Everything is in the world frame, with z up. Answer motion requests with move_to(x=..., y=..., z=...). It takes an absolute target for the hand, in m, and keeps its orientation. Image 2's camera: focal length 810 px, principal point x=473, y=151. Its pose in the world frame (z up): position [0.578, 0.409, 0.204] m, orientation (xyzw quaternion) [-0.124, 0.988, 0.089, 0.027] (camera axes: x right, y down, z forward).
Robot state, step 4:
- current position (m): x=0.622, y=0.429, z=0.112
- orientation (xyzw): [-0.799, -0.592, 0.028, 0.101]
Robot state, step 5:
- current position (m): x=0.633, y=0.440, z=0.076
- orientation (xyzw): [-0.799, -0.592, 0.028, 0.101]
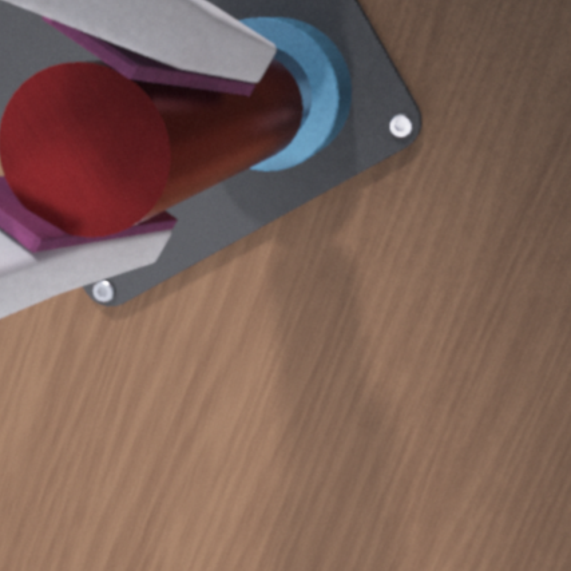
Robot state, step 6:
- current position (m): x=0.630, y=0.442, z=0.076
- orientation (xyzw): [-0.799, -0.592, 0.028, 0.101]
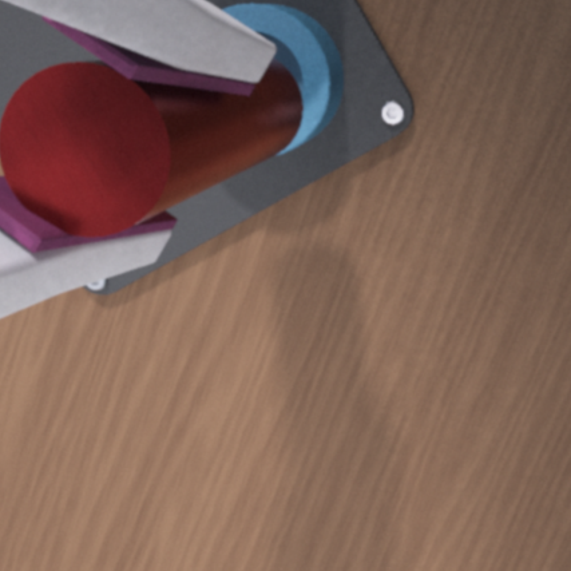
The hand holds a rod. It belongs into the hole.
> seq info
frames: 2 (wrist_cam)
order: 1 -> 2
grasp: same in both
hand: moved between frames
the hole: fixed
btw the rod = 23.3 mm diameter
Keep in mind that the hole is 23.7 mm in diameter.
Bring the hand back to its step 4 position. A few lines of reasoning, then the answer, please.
Now at x=0.630, y=0.442, z=0.076
Move by x=-0.008, y=-0.013, z=0.036
x: 0.630 - 0.008 = 0.622
y: 0.442 - 0.013 = 0.429
z: 0.076 + 0.036 = 0.112
Answer: move_to(x=0.622, y=0.429, z=0.112)
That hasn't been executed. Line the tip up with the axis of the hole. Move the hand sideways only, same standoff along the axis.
move_to(x=0.637, y=0.440, z=0.076)
